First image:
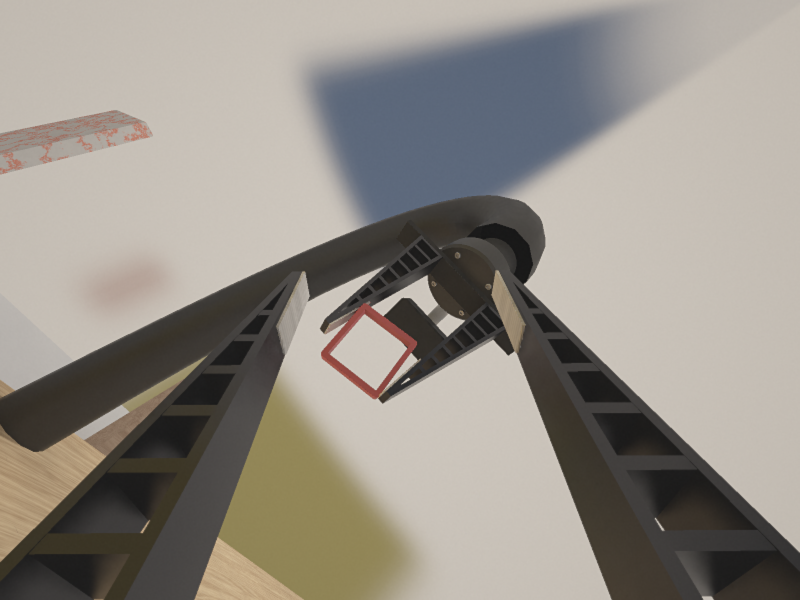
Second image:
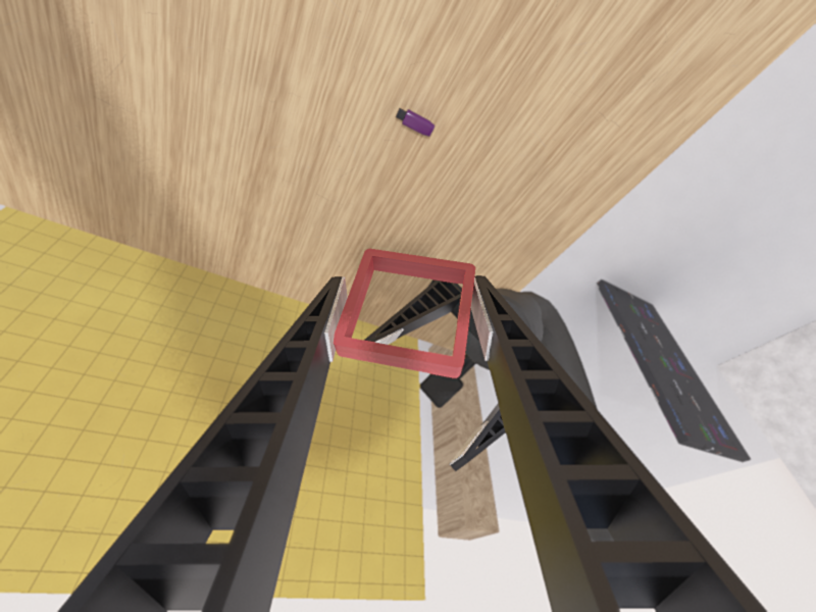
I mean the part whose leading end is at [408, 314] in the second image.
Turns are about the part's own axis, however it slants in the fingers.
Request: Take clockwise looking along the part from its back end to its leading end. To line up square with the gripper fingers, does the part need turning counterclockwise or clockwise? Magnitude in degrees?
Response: Counterclockwise, 12°

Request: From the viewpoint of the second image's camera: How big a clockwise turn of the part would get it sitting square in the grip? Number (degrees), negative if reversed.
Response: -12
